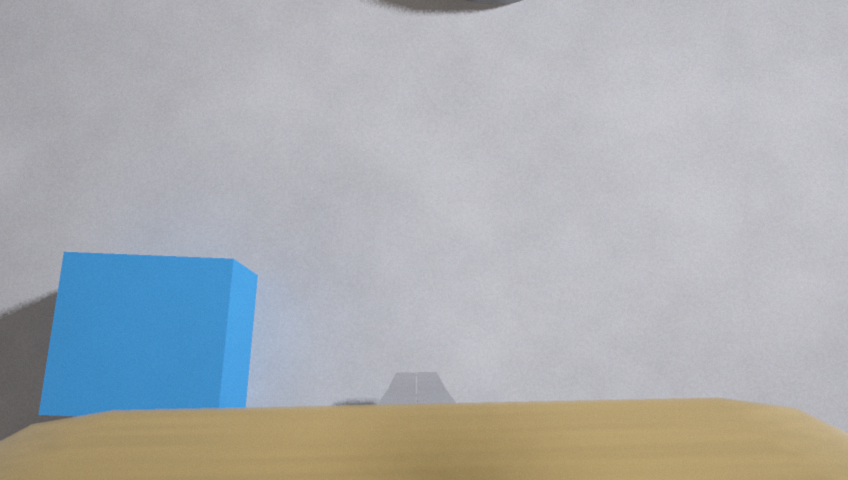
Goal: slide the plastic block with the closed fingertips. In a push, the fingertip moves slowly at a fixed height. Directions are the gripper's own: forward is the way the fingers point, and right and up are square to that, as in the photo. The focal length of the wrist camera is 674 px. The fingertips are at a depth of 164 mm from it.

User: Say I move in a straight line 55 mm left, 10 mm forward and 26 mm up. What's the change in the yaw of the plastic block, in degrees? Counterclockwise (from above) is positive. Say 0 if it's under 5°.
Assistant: 29

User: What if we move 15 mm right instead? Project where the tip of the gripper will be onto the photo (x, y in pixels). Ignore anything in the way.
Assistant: (477, 378)
